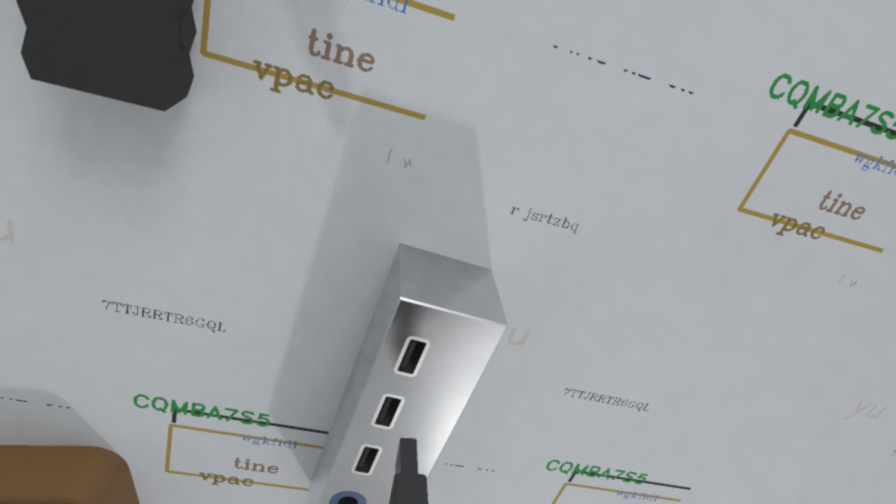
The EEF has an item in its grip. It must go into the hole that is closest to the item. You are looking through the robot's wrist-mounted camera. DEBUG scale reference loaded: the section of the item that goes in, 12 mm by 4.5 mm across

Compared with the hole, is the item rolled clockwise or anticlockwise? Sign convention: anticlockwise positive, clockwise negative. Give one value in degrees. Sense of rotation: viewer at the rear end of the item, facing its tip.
11
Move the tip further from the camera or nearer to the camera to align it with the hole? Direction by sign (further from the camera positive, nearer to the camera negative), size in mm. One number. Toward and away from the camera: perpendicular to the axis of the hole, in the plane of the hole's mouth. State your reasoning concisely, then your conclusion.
Tip at (405, 452), hole at (387, 411)
Gap along the axis ≈ 19.6 mm
Pushed straight in, it lands at (404, 399)
Its miss has a component of 12.2 px nearer to the camera
Scale that way ≈ 2.37 px/mm
Offset = 12.2 / 2.37 = 5.1 mm
Final answer: 5.1
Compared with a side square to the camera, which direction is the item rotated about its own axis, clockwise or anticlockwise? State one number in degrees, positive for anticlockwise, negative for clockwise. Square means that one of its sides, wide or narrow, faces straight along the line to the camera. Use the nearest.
-8
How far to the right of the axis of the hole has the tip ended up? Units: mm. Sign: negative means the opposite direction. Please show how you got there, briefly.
Tip at (405, 452), hole at (387, 411)
Gap along the axis ≈ 19.6 mm
Pushed straight in, it lands at (404, 399)
Its miss has a component of 17.0 px to the right
Scale that way ≈ 3.28 px/mm
Offset = 17.0 / 3.28 = 5.2 mm
Final answer: 5.2
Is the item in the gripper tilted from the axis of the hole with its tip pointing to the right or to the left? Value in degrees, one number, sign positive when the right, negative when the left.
-1
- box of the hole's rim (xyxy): [374, 395, 401, 427]
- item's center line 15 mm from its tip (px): (406, 503)
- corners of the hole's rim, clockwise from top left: (386, 395), (401, 399), (389, 427), (374, 423)
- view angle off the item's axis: 52 degrees
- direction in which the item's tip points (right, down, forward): [-0.08, -0.52, 0.85]
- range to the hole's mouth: 16.9 cm
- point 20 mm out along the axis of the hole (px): (386, 466)
